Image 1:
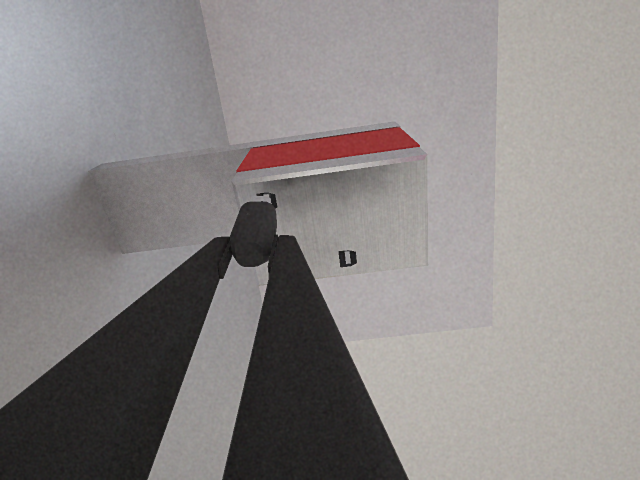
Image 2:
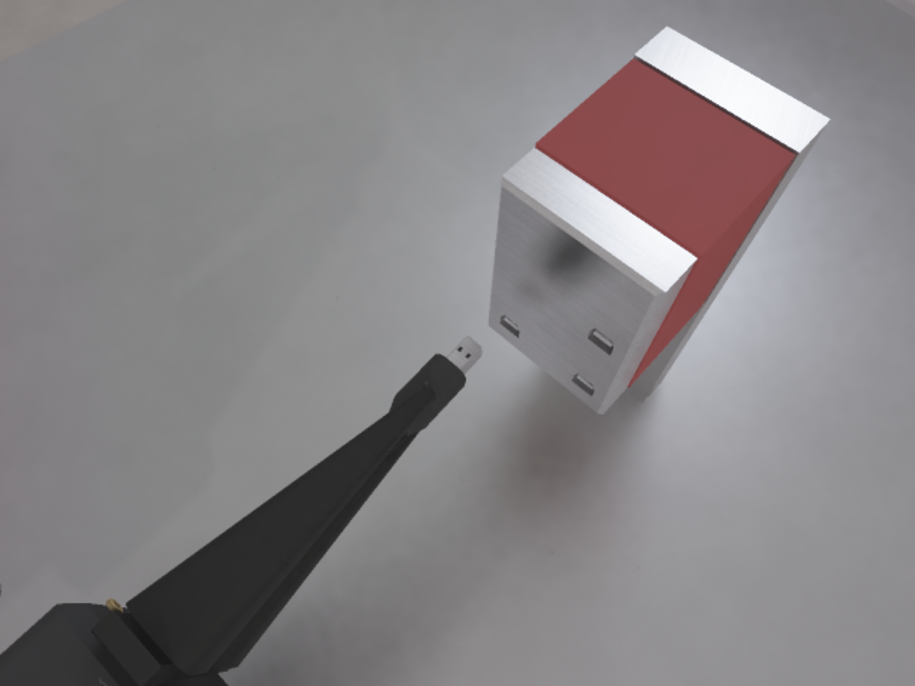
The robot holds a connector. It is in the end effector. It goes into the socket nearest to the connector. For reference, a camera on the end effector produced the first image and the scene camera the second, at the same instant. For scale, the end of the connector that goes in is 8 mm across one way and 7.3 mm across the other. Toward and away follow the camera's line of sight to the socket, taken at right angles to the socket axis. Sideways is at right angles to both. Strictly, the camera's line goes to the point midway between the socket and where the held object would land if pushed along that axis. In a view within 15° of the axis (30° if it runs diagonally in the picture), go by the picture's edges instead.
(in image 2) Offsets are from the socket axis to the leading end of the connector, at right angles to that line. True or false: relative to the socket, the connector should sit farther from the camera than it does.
False
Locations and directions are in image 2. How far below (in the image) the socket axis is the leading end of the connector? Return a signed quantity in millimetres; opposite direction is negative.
-3.8
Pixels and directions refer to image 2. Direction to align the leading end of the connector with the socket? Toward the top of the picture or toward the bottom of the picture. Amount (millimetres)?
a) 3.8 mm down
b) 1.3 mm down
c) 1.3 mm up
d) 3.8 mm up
a
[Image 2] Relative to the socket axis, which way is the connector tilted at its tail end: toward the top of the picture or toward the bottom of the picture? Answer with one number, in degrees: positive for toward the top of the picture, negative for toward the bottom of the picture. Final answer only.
-2
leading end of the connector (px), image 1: (262, 205)
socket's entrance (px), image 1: (267, 202)
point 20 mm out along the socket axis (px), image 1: (261, 220)
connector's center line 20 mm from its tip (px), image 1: (256, 228)
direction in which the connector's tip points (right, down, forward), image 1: [-0.01, -0.49, 0.87]
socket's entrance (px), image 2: (509, 325)
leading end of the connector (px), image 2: (473, 345)
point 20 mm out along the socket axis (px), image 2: (470, 364)
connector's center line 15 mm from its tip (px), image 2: (444, 375)
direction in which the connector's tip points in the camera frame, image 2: [0.65, -0.67, 0.36]
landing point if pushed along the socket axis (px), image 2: (501, 318)
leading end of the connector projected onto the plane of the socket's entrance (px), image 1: (266, 193)
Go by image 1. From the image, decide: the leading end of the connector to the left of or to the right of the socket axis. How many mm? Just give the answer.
1.6 mm left
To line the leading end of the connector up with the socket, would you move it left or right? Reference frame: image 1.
right
